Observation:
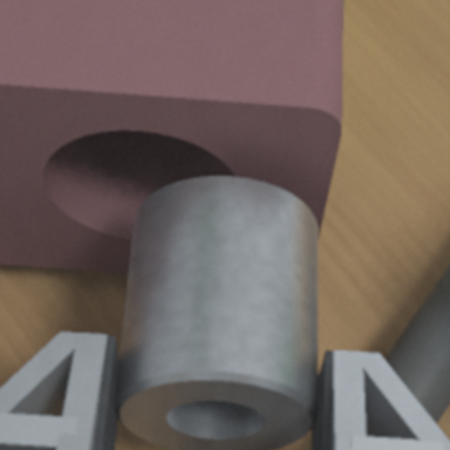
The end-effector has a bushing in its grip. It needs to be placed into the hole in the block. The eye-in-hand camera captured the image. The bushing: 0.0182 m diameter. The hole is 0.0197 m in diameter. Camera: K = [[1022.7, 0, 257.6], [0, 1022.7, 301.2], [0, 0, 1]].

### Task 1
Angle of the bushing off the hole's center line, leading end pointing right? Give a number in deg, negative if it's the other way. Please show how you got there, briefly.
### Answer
Leading end at x=226, y=231
20 mm back along its center line: x=216, y=419
If it were straight, that would be at x=212, y=421
The difference has a component of 3.0 px right
At about 11.18 px/mm, that's 3.0 / 11.18 = 0.3 mm
Its tail end leans asin(0.3 / 20) = 1° that way, so its leading end points left
Final answer: -1
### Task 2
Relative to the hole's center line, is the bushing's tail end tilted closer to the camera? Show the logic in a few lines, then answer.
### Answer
Leading end at x=226, y=231
20 mm back along its center line: x=216, y=419
If it were straight, that would be at x=212, y=421
The difference has a component of 2.8 px closer to the camera
At about 4.04 px/mm, that's 2.8 / 4.04 = 0.7 mm
Its tail end leans asin(0.7 / 20) = 2° that way, so its leading end points farther from the camera
Final answer: Yes
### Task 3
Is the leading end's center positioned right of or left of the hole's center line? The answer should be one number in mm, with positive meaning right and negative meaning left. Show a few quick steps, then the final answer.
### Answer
Leading end at x=226, y=231, hole at x=143, y=190
Gap along the axis ≈ 3.6 mm
Pushed straight in, it lands at x=228, y=200
Its miss has a component of 85.8 px right
Scale that way ≈ 10.05 px/mm
Offset = 85.8 / 10.05 = 8.5 mm
Final answer: 8.5
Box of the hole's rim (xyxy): [43, 130, 241, 241]
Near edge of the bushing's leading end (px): x=234, y=176
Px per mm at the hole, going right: 10.1
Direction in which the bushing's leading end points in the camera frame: [0.03, -0.87, 0.49]
